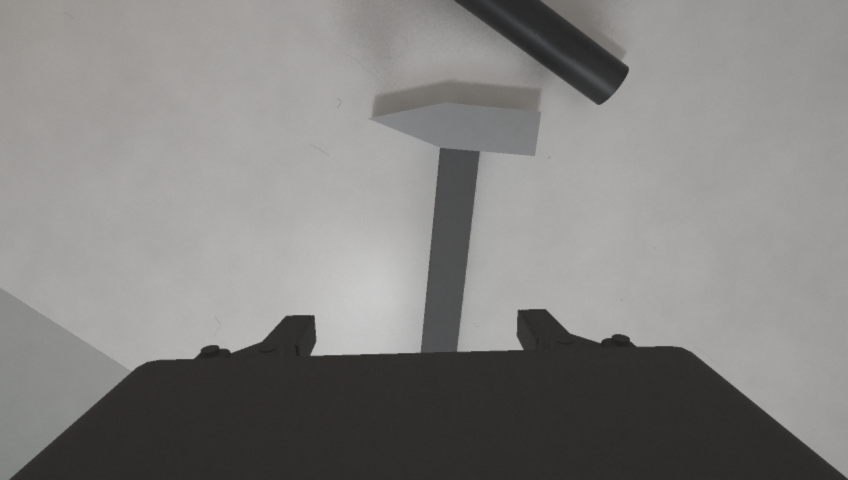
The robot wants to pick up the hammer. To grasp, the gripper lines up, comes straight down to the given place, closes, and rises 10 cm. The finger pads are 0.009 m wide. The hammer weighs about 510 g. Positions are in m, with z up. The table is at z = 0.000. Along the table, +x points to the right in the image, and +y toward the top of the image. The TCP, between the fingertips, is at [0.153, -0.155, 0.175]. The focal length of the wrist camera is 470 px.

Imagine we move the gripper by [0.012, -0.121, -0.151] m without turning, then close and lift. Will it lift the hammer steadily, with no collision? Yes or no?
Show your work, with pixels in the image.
Open fingertips: [385, 397] and [479, 394]
Their height above the table: 0.024 m
Way in: clear.
Between the pads: nothing. They close 0.004 m short of it.
Answer: No

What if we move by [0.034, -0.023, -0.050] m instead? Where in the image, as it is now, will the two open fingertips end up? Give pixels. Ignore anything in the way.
[417, 328] and [566, 324]

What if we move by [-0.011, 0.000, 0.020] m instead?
[263, 357] and [493, 351]

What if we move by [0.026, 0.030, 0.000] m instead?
[395, 239] and [604, 235]

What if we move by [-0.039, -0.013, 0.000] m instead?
[198, 364] and [398, 359]

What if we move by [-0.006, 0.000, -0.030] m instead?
[315, 296] and [485, 291]

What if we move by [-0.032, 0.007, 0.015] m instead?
[192, 328] and [419, 323]

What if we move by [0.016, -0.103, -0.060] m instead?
[382, 467] and [512, 463]
